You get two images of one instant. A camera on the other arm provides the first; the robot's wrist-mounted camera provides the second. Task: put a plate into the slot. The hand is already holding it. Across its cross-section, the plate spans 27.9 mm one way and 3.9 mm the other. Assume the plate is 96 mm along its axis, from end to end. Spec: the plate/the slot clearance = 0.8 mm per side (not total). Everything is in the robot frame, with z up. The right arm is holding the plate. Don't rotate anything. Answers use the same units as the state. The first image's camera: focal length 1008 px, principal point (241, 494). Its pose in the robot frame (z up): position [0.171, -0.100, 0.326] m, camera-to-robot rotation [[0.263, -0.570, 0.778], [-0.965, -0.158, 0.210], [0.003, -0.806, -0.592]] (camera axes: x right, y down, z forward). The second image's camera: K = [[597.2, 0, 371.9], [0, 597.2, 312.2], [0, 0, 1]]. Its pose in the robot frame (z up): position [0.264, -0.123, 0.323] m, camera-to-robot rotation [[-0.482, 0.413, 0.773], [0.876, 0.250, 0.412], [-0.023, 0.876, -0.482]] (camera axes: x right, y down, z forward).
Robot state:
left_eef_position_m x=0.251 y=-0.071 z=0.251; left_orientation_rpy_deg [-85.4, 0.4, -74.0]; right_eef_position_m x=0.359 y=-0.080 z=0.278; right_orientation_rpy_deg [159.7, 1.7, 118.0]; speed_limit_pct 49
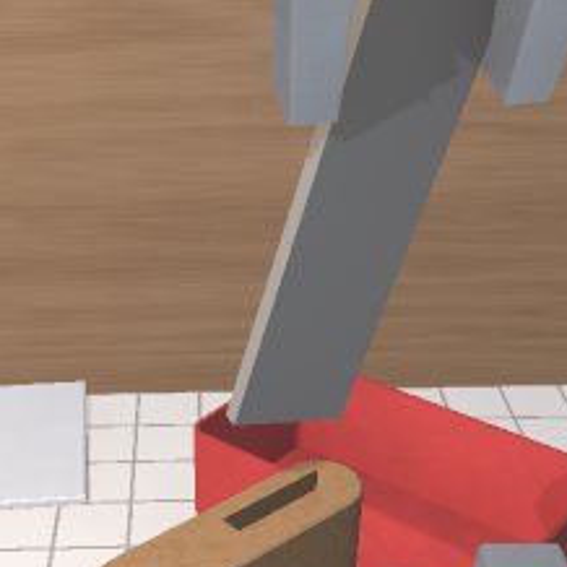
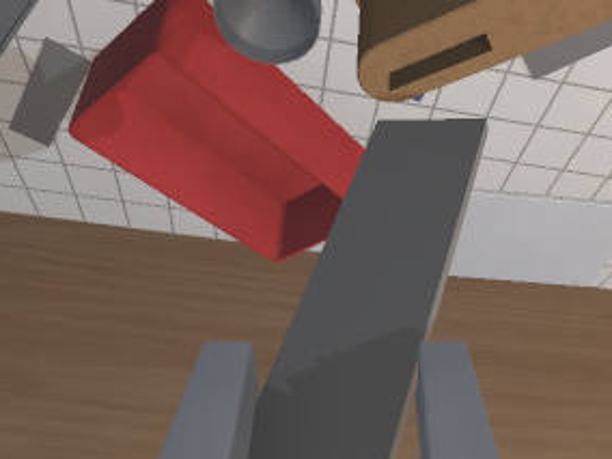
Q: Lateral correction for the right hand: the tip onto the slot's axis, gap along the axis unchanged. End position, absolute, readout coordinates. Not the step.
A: x=0.357 y=-0.080 z=0.278
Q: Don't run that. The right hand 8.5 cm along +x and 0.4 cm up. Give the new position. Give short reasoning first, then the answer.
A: Now at x=0.359 y=-0.080 z=0.278
Move by x=0.085 y=0.000 z=0.004
x: 0.359 + 0.085 = 0.444
y: -0.080 + 0.000 = -0.080
z: 0.278 + 0.004 = 0.282
Final answer: x=0.444 y=-0.080 z=0.282
